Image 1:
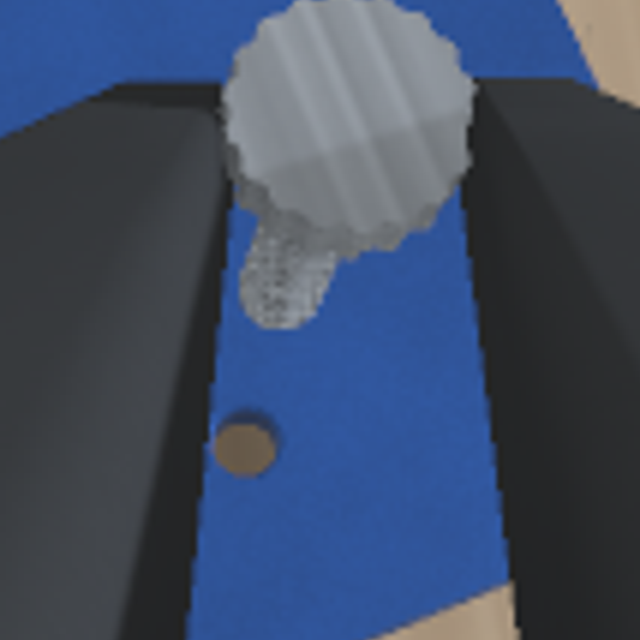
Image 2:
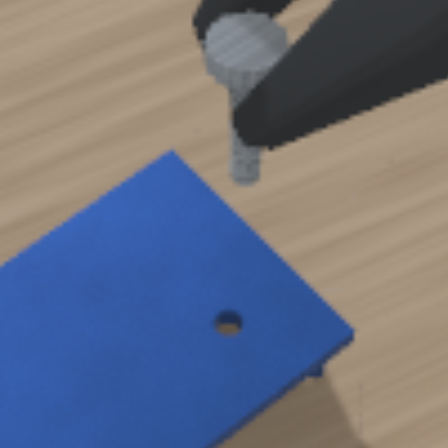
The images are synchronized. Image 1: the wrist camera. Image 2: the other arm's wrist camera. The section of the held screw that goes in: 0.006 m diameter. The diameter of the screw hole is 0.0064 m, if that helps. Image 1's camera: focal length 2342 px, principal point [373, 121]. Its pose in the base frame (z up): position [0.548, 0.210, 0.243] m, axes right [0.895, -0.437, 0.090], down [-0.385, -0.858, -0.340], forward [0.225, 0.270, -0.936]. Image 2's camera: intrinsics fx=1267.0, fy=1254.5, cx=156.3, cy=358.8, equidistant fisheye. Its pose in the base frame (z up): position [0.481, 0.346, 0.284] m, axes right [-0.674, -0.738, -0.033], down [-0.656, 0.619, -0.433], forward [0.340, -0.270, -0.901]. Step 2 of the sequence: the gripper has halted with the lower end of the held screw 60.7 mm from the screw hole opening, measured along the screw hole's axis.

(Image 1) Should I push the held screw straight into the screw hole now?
Not yet. Swing the held screw's top 3° left, pivoting on its tip. Shift the held screw 2.2 mm up in the image. Then push it straight in.
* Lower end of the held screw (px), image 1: [278, 291]
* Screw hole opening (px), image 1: [245, 441]
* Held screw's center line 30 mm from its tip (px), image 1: [334, 153]
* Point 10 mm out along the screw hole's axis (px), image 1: [249, 418]
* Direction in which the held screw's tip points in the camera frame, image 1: [-0.15, 0.34, 0.93]
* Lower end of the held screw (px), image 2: [245, 174]
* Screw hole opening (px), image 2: [228, 322]
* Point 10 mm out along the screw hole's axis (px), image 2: [229, 302]
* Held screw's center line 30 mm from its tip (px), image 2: [246, 71]
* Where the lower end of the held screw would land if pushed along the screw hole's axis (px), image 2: [237, 320]
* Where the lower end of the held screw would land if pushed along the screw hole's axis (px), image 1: [245, 465]
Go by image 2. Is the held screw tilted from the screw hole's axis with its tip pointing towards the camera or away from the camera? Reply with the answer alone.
Towards
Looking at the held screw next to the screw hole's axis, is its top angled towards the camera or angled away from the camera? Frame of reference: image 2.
Away
